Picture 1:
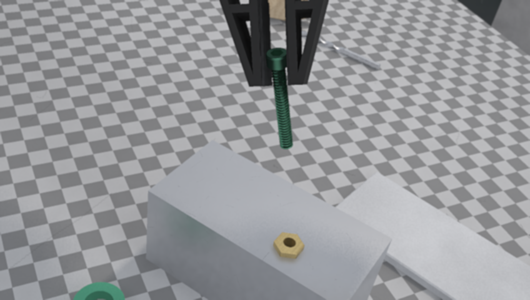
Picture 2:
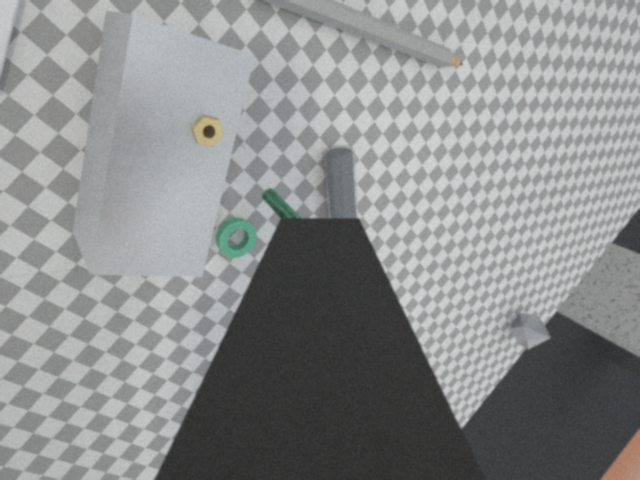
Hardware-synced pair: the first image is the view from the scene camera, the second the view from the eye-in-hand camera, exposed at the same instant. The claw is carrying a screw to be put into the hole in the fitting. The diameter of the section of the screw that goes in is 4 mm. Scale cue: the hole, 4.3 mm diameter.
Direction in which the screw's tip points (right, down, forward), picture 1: [0.10, 0.76, 0.64]
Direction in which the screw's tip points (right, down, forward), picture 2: [-0.56, -0.57, 0.60]
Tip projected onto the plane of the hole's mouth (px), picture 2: (212, 155)
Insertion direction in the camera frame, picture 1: [-0.14, 0.75, 0.64]
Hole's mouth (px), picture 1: (289, 242)
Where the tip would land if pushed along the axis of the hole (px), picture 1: (267, 236)
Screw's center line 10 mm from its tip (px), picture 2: (287, 214)
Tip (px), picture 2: (267, 193)
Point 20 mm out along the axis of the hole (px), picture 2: (234, 146)
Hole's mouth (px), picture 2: (209, 131)
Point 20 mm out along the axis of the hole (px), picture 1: (300, 200)
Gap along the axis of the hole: 40.2 mm
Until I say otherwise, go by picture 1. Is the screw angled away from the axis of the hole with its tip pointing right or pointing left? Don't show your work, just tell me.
Right
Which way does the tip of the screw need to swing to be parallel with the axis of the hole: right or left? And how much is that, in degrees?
14 deg left
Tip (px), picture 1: (286, 145)
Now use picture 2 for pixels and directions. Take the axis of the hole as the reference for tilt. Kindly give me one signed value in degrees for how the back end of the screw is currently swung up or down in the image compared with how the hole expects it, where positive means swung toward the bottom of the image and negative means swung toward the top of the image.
+14°
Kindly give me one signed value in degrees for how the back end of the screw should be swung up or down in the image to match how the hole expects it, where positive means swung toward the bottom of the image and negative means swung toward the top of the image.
-14°
